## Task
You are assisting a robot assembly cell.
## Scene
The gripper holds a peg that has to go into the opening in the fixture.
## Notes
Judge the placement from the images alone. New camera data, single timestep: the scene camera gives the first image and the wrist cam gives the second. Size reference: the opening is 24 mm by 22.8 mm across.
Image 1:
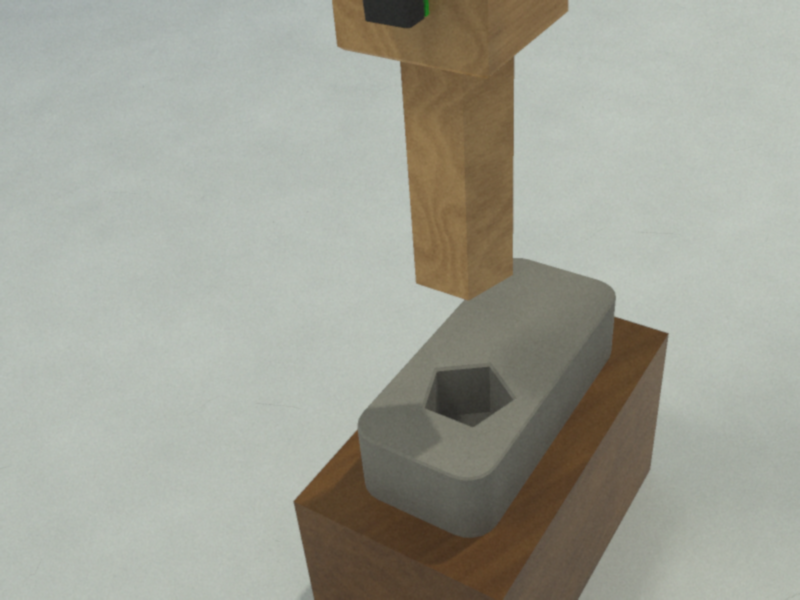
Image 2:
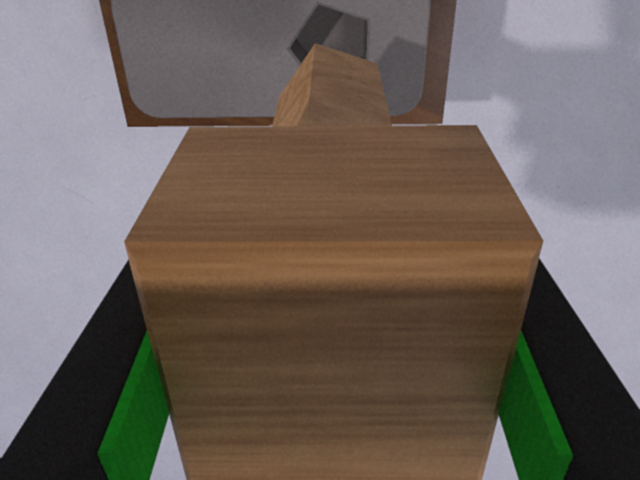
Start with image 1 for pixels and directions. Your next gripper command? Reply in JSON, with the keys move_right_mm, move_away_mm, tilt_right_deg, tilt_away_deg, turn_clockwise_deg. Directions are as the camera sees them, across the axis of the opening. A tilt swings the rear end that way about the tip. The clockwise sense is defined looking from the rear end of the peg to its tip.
{"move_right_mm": 0.1, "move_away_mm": -0.1, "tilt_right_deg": 0, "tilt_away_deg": 0, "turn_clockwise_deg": 0}
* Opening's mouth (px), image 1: (467, 392)
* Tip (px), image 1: (462, 269)
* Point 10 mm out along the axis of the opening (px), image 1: (466, 364)
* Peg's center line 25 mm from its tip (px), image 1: (459, 181)
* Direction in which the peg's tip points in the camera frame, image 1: [0.07, 0.79, 0.61]
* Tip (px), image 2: (332, 95)
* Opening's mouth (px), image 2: (332, 48)
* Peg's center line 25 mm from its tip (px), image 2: (332, 138)
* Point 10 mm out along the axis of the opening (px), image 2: (332, 57)
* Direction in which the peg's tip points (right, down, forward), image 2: [0.02, -0.56, 0.83]
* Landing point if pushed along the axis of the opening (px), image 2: (332, 48)
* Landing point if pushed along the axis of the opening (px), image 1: (467, 391)
